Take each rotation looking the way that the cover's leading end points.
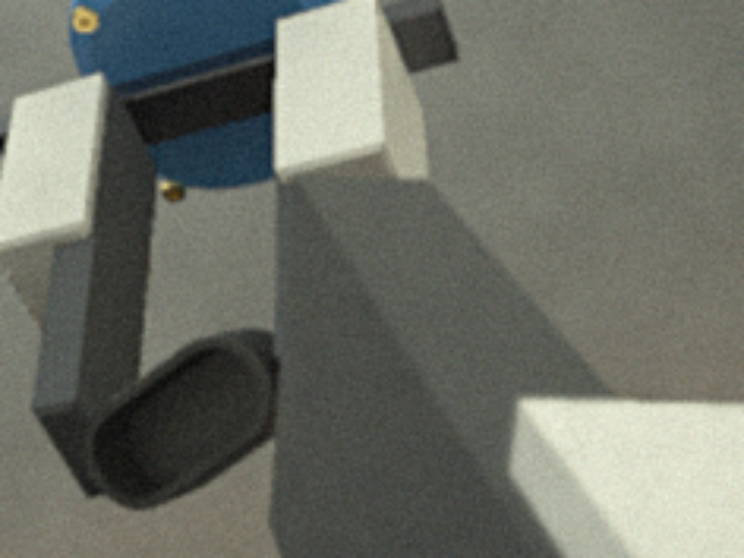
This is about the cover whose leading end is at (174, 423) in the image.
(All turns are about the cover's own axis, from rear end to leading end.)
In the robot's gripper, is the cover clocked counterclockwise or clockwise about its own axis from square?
Clockwise
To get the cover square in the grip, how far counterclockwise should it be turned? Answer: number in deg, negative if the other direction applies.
+22
